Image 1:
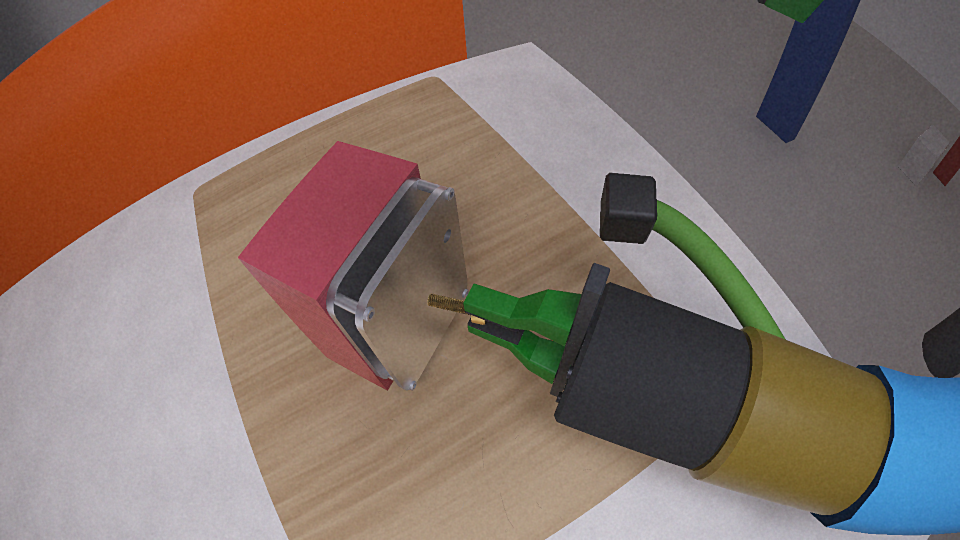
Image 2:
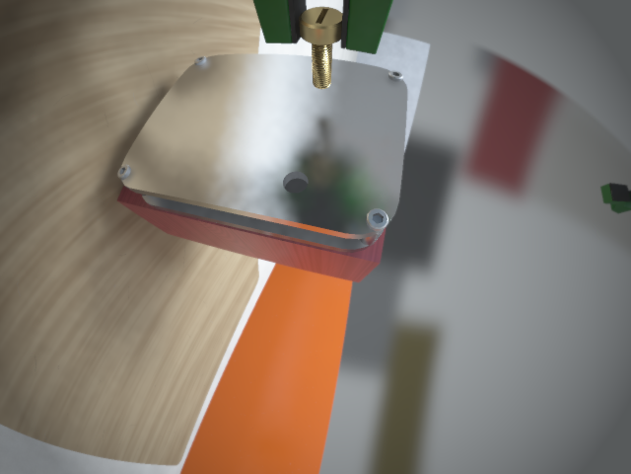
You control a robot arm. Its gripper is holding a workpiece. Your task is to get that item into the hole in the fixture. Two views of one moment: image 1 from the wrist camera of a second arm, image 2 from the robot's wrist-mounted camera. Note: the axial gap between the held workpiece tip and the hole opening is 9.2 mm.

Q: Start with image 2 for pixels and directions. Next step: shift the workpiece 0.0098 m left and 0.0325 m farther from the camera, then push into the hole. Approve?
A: Not yet. That move goes the wrong way. Tilt the workpiece's rear end 10° farther from the camera, pivoting on its tip. Shift the workpiece 0.0098 m left and 0.0325 m closer to the camera. Then push it straight in.
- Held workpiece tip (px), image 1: (429, 299)
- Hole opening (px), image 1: (447, 236)
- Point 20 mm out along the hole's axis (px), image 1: (484, 249)
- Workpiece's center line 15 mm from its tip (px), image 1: (461, 306)
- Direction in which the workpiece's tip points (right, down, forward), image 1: [-0.95, -0.19, 0.23]
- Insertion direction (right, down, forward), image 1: [-0.90, -0.35, 0.27]
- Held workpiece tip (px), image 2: (321, 83)
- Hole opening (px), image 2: (295, 182)
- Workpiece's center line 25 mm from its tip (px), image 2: (322, 22)
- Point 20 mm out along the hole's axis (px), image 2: (287, 136)
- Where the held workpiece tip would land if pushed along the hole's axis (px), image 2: (321, 103)
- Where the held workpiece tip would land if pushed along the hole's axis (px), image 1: (412, 291)
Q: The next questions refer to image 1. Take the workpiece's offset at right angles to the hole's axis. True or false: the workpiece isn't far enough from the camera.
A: True
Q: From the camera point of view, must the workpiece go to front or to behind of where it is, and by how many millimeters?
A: To behind, 15.0 mm
